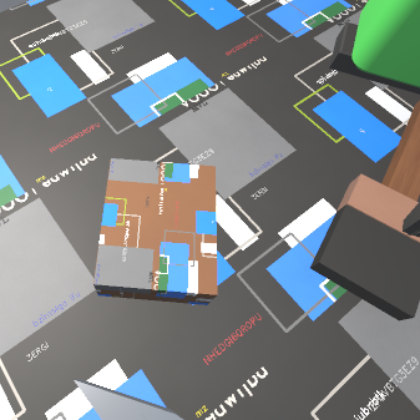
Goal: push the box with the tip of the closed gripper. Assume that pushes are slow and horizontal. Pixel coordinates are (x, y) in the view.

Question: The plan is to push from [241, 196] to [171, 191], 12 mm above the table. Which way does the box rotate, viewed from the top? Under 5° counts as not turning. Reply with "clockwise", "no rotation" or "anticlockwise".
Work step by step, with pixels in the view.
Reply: In the view, it goes mostly left.
The center of mass is at [157, 229].
The push's line passes above the center of mass.
Pushing left, above the center of mass, turns it counterclockwise.
Answer: anticlockwise
